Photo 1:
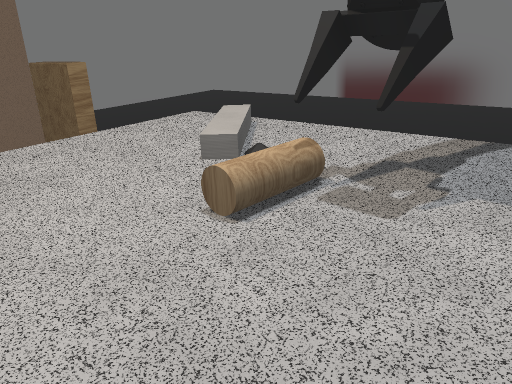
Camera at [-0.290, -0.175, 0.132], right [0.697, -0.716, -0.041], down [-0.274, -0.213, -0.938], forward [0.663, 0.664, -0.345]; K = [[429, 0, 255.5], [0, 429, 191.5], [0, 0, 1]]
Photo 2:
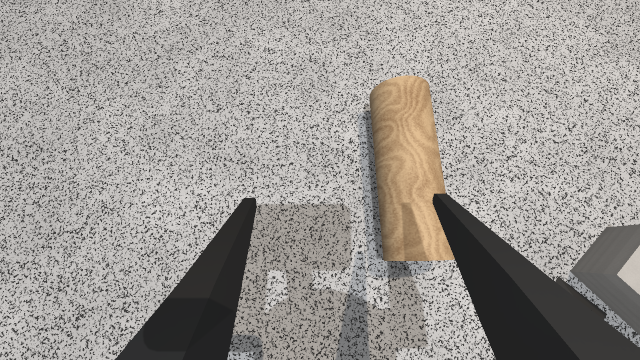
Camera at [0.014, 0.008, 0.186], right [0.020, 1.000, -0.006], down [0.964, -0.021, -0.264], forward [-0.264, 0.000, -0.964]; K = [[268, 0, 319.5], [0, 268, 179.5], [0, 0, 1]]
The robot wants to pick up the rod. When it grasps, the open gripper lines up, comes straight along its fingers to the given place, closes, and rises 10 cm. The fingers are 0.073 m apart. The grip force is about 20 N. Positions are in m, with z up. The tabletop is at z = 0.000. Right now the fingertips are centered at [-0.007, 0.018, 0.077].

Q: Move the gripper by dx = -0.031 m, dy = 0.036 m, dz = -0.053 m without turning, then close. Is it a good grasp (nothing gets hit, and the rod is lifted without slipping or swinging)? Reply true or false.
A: true
